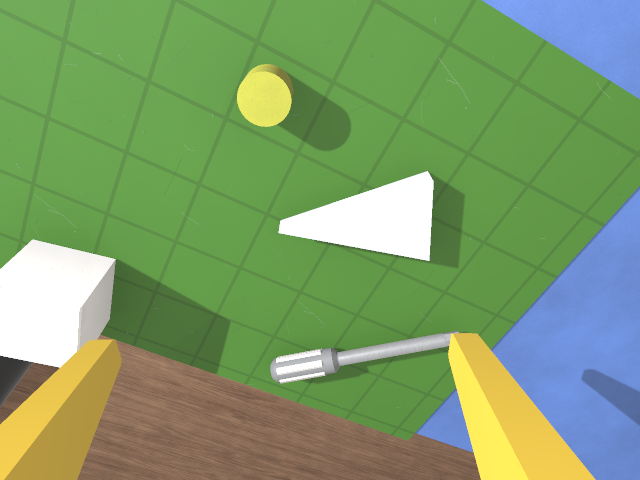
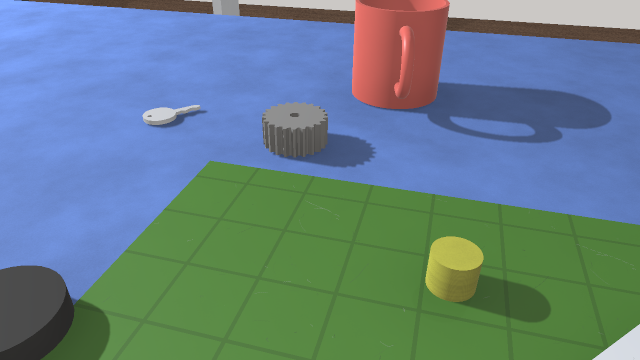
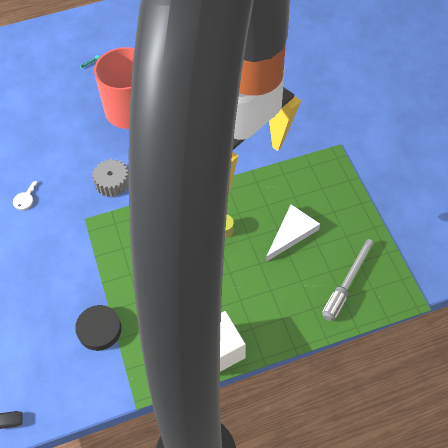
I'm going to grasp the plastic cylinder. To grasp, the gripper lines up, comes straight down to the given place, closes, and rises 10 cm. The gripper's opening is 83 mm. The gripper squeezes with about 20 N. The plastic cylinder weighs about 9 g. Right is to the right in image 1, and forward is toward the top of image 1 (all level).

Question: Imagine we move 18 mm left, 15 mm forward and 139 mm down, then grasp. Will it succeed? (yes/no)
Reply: no

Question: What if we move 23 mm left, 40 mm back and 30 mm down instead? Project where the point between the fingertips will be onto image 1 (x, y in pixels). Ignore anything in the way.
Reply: [227, 373]

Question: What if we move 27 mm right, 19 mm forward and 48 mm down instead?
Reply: [375, 198]

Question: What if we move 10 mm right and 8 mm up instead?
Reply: [324, 370]

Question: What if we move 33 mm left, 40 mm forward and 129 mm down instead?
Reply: [225, 81]

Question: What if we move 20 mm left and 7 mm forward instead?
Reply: [202, 325]

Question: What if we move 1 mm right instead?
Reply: [287, 346]

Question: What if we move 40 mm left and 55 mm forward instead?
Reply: [62, 131]

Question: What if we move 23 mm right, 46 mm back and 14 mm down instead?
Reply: [362, 421]
